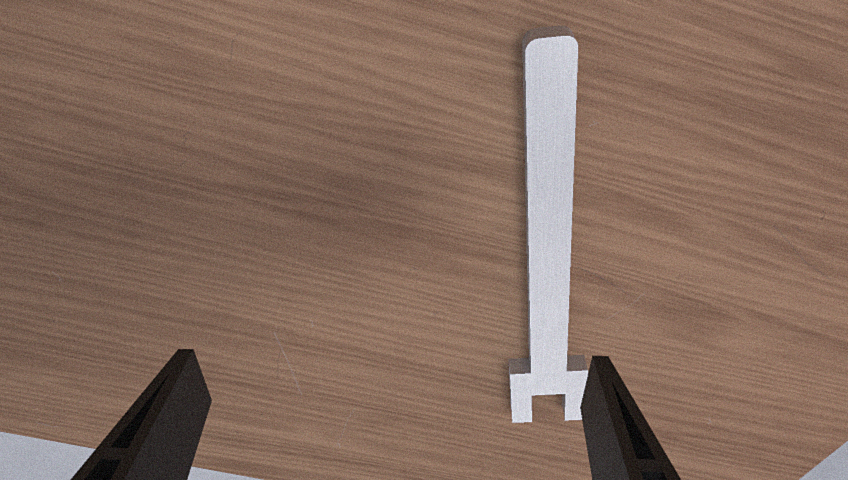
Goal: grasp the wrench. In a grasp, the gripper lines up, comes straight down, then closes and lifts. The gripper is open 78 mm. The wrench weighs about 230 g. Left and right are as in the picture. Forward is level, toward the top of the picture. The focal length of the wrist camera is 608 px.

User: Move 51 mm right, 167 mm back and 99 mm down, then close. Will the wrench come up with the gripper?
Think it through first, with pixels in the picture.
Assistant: Open fingertips: [441, 439] and [599, 443]
Their height above the table: 7 mm
Way in: clear.
Between the pads: nothing. They close 10 mm to the side of it.
Answer: No.
